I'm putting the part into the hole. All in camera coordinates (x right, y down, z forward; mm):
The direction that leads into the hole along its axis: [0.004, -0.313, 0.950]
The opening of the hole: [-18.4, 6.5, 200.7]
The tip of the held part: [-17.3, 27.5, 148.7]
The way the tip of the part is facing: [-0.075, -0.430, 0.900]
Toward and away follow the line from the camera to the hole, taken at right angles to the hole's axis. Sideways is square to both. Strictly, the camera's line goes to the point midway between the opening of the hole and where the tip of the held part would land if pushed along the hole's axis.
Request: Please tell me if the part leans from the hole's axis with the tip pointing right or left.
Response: left
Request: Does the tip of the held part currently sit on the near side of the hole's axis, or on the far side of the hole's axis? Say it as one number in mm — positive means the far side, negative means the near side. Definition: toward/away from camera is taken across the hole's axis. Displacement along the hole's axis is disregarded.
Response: 3
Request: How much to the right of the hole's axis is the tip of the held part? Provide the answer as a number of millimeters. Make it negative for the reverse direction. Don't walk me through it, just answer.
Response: 2
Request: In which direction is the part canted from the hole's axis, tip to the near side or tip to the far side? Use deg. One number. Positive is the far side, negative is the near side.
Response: -5.9
